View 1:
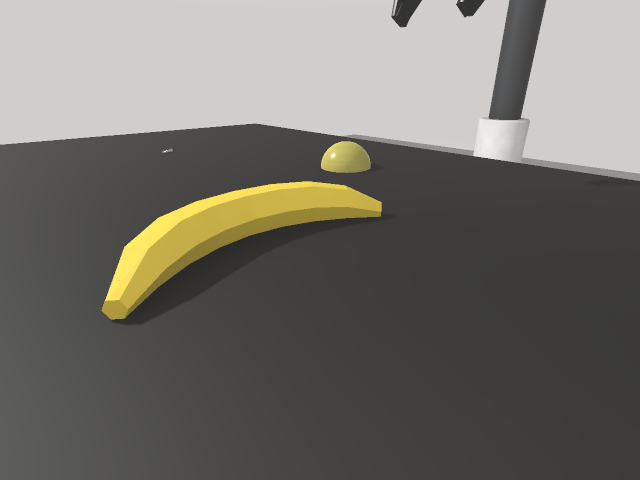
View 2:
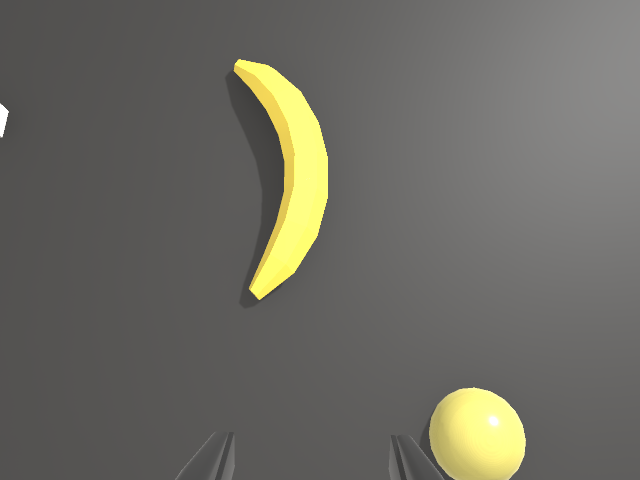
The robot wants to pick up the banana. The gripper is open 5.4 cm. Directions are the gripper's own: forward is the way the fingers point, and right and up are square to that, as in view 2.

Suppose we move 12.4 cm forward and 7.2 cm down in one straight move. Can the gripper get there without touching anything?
No

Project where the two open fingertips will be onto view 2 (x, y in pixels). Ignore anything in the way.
[269, 425] and [355, 427]

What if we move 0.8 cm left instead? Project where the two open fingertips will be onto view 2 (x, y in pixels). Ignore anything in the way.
[210, 448] and [365, 451]

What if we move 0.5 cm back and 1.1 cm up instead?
[231, 430] and [393, 433]

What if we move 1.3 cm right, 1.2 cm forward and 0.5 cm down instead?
[273, 441] and [418, 443]

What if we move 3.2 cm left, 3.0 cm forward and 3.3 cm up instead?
[163, 324] and [301, 327]
